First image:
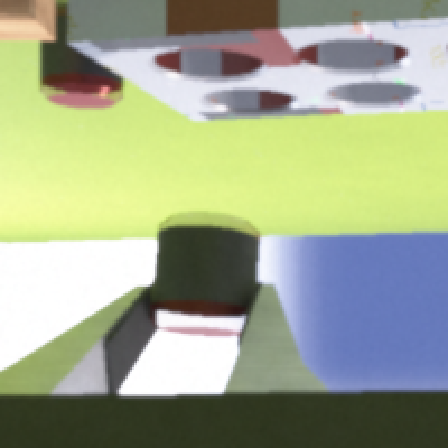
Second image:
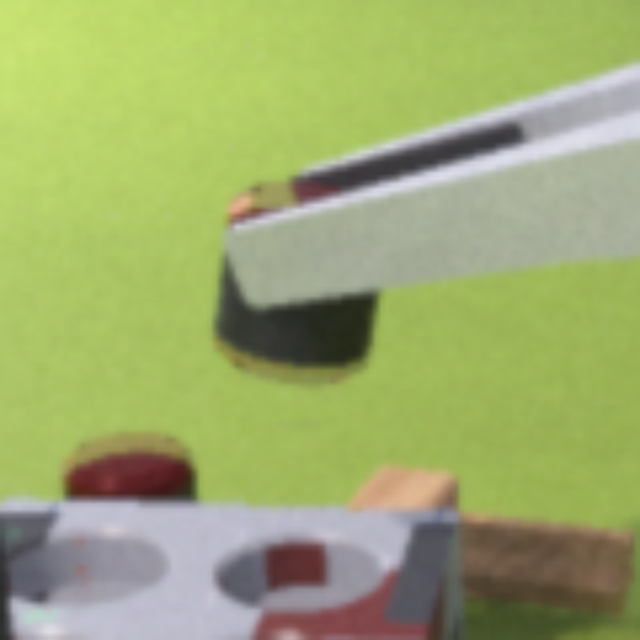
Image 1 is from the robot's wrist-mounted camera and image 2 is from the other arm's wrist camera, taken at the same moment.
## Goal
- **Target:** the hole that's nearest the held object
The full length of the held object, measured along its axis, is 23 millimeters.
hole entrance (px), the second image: (302, 570)
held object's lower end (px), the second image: (290, 360)
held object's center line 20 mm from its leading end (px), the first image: (202, 317)
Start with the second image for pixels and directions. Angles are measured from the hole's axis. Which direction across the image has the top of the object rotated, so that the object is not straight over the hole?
Right
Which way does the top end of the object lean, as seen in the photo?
Right
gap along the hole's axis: 33.0 mm
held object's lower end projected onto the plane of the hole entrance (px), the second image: (304, 571)
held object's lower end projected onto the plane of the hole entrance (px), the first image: (210, 66)
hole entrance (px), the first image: (208, 66)
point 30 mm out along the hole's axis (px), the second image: (289, 378)
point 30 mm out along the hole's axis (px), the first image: (209, 208)
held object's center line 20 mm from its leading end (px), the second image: (309, 224)
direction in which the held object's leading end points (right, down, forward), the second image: [-0.23, 0.89, 0.38]
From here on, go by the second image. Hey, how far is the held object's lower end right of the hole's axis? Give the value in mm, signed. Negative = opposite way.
0.2
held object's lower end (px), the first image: (210, 222)
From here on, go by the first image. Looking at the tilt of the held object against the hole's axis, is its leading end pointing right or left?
right
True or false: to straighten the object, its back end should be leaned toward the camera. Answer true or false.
false
